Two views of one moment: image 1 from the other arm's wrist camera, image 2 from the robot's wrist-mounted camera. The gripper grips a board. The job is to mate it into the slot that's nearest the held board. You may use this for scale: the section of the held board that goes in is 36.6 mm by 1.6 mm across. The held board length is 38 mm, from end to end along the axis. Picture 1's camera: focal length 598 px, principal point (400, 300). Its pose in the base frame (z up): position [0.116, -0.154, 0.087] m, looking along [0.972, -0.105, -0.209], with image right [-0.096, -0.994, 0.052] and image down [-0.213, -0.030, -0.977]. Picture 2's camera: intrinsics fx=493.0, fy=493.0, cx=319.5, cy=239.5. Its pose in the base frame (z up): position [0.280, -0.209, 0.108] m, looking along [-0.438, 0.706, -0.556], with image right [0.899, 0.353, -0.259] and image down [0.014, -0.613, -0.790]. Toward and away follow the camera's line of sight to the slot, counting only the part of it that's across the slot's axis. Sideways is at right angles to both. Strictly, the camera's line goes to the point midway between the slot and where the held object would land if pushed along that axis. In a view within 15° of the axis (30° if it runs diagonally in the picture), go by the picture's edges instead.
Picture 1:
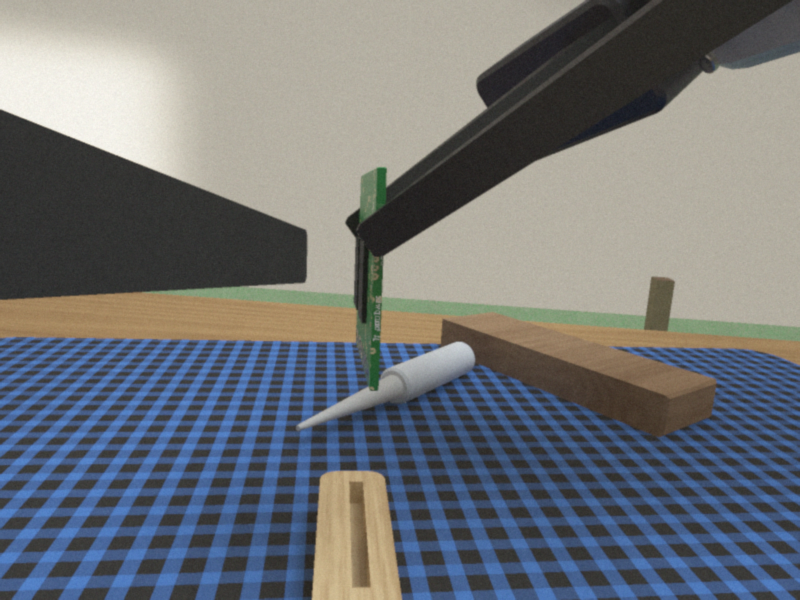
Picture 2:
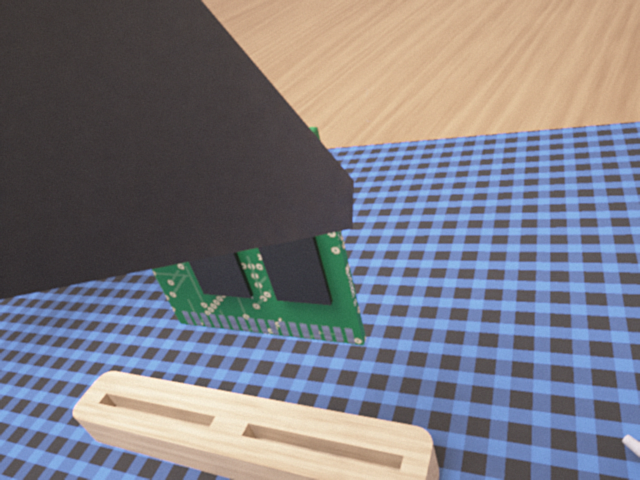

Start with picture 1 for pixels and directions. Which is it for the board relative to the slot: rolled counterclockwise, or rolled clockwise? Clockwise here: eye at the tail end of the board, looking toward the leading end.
counterclockwise
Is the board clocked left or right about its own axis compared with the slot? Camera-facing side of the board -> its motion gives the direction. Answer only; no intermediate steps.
right
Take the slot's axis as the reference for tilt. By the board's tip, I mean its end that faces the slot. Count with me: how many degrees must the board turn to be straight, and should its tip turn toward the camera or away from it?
3 degrees, away from the camera.
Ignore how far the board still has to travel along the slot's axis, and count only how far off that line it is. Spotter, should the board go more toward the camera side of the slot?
Yes
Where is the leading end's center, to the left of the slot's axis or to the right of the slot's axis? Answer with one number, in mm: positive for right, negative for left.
0
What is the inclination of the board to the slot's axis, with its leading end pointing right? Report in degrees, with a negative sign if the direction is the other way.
0
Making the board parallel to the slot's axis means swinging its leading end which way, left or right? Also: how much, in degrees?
0°
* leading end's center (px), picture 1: (365, 363)
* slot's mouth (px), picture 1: (358, 526)
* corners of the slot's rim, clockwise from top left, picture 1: (349, 481), (363, 481), (370, 587), (352, 587)
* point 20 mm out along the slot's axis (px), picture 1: (361, 441)
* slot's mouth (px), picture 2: (317, 445)
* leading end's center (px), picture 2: (267, 331)
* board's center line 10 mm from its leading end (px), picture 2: (250, 290)
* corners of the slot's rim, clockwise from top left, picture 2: (248, 422), (403, 455), (399, 471), (241, 435)
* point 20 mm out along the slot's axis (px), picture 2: (290, 388)
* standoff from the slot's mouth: 37 mm
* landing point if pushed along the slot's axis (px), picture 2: (320, 446)
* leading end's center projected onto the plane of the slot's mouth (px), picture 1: (358, 524)
